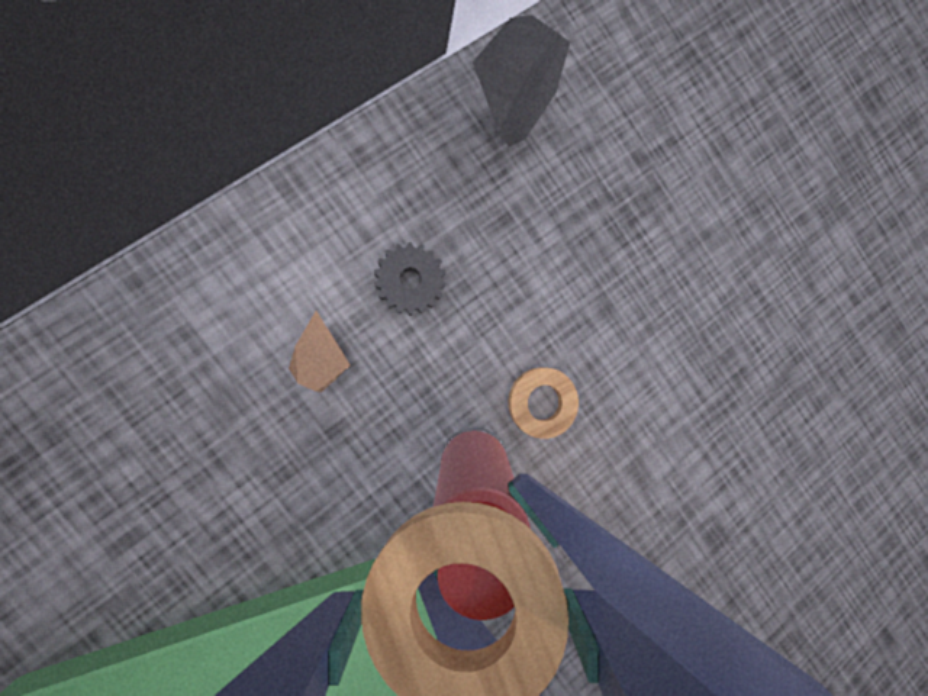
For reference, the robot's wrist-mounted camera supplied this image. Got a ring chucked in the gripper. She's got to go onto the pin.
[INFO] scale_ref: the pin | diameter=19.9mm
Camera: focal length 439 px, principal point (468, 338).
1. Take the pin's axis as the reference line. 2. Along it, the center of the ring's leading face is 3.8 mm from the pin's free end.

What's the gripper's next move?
Tilt the ring's back end 5° right and 3° away from the camera, pivoting on its leading end. Move the ring 4 mm right and 3 mm toward the camera. Then slide it straight on.
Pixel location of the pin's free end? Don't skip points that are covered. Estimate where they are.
(483, 576)
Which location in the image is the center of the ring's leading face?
(465, 599)
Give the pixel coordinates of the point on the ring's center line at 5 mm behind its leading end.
(463, 613)
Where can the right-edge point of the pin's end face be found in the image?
(528, 573)
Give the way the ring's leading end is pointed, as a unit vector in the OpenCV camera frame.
[0.08, 0.03, 1.00]
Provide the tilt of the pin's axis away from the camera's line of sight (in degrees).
30°
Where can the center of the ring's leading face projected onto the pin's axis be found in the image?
(483, 586)
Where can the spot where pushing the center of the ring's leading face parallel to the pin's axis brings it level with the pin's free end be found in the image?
(465, 588)
